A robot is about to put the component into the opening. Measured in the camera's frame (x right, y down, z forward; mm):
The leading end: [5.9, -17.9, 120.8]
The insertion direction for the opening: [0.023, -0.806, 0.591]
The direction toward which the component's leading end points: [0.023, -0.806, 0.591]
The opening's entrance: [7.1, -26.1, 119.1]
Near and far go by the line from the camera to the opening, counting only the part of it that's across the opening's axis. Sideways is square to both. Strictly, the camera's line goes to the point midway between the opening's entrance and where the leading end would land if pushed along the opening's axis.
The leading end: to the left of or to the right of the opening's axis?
Left
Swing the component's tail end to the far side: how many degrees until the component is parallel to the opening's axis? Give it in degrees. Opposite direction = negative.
0
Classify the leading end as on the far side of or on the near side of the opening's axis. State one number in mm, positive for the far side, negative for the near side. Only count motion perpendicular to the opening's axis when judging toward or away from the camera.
6
